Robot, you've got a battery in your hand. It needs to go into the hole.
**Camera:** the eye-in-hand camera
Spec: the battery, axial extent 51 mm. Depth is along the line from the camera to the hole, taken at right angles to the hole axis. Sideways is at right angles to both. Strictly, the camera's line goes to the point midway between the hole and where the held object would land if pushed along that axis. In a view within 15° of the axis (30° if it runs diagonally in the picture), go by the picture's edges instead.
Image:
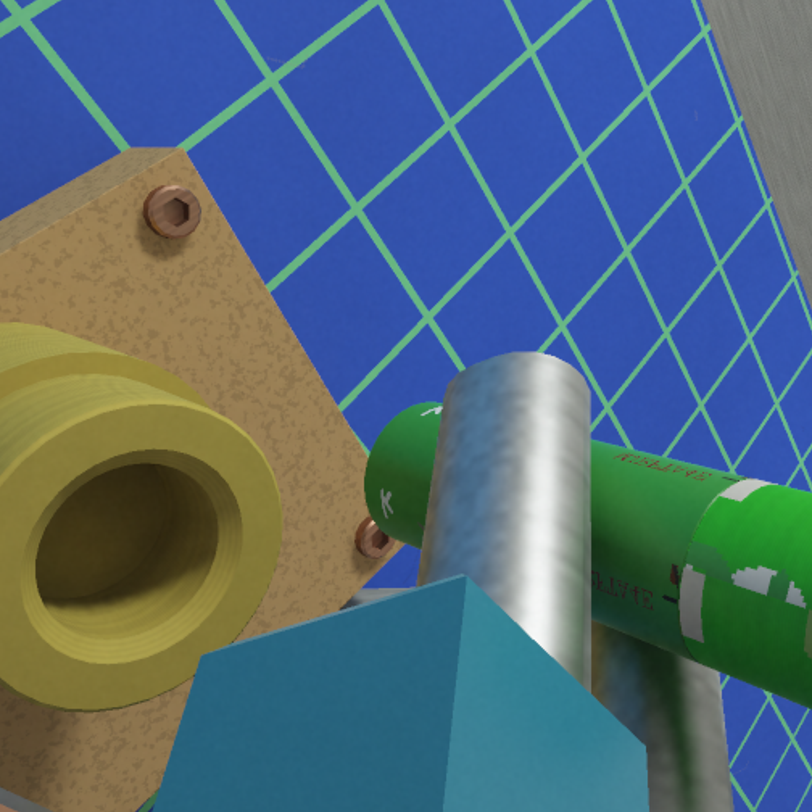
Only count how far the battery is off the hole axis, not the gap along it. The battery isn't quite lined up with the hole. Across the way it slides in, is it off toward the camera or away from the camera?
away

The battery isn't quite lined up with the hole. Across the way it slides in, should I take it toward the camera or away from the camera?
toward

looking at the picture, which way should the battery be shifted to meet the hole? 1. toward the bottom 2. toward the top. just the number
1

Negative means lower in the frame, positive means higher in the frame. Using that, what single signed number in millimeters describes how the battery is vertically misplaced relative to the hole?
+17.4 mm

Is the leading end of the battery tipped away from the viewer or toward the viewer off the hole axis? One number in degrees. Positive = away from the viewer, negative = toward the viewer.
-0.3

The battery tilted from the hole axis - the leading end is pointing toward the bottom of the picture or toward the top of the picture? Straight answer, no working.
Down

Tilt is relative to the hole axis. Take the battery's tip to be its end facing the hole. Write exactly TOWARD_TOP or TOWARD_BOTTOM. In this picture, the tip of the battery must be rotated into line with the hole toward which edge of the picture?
TOWARD_TOP

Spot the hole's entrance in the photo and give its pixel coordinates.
(140, 556)

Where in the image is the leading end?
(421, 471)

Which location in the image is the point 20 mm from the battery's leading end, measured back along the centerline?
(563, 517)

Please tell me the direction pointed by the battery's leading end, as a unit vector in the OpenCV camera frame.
[-0.74, -0.11, 0.67]

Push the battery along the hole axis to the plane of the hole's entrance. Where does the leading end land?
(408, 466)

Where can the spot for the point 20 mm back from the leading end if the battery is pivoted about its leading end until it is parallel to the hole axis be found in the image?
(560, 522)

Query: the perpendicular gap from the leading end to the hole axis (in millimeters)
27.3 mm
